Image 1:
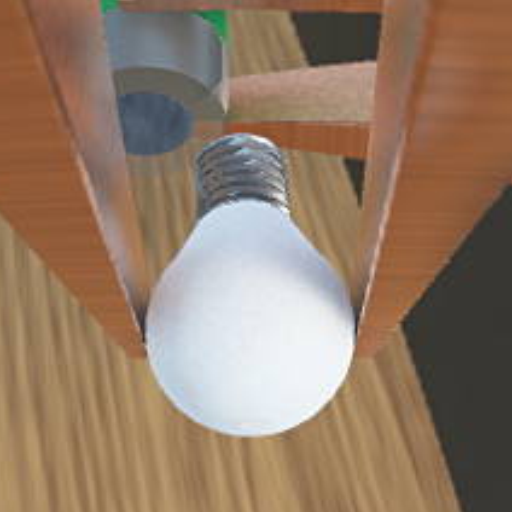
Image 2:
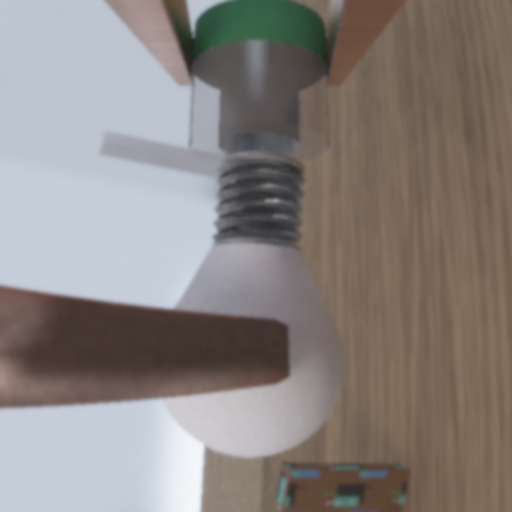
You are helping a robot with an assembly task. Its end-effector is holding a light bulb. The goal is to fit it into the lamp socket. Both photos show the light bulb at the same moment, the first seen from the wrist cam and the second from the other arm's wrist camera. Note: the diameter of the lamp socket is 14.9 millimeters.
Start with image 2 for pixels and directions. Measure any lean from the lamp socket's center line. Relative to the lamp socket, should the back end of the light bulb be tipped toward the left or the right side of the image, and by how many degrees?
Toward the right side, 3.2 degrees

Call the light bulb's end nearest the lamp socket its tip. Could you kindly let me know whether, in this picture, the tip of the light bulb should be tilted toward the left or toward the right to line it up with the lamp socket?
The tip should be tilted toward the left.

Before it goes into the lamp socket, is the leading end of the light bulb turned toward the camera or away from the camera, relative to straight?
away

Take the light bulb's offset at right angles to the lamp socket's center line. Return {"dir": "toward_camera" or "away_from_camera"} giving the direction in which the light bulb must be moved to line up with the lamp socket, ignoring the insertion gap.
{"dir": "away_from_camera"}

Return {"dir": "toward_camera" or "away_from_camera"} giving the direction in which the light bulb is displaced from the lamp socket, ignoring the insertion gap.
{"dir": "toward_camera"}
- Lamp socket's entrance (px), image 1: [145, 125]
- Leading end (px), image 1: [240, 163]
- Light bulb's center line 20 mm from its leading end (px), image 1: [246, 267]
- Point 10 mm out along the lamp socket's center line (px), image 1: [141, 173]
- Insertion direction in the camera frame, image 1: [-0.03, -0.92, 0.40]
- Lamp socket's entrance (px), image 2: [258, 146]
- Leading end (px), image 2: [262, 164]
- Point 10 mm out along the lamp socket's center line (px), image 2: [258, 199]
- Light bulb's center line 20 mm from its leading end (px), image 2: [254, 292]
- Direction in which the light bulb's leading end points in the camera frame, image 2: [0.06, -0.92, 0.38]
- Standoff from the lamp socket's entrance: 8 mm
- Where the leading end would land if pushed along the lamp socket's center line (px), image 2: [262, 117]
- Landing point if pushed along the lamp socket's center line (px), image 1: [240, 125]

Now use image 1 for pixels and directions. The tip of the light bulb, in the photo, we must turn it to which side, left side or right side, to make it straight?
right
